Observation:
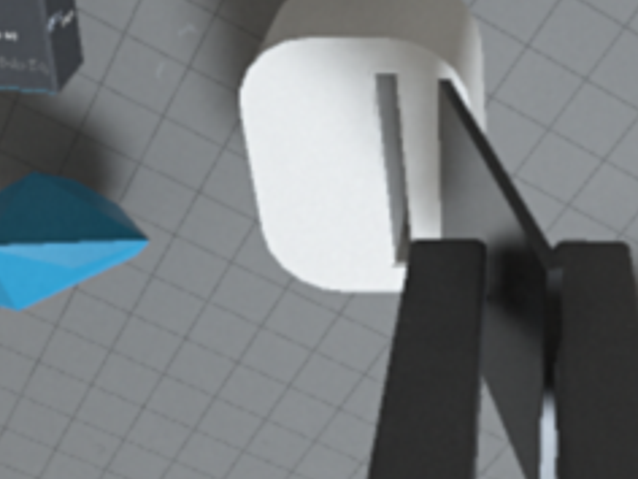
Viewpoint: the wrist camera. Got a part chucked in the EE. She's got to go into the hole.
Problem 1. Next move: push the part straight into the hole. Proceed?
No. Swing the part's tail end 17 degrees left and 9 degrees away from the camera, pivoting on its tip. Turn it 3 degrees counterclockwise, as seen from its tail end. Move the part 8 mm left and 4 mm away from the camera. Then slide it straight in.
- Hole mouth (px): [394, 175]
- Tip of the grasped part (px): [445, 181]
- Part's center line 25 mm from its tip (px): [486, 265]
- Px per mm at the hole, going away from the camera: 5.2
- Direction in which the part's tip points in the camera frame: [-0.27, -0.45, 0.85]
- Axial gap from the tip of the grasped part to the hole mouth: 4 mm
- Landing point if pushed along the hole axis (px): [448, 167]
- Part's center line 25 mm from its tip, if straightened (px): [428, 283]
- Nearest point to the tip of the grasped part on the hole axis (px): [391, 189]
